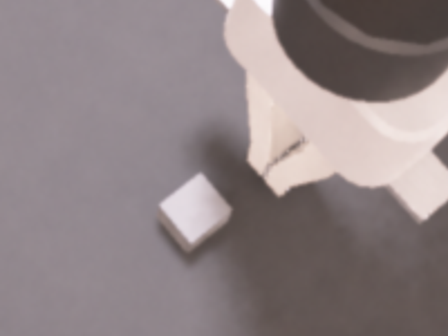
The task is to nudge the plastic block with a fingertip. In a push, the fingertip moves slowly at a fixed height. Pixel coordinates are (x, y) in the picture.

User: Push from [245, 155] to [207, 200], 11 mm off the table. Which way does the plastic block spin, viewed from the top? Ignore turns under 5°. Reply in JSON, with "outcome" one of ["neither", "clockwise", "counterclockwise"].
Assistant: {"outcome": "neither"}
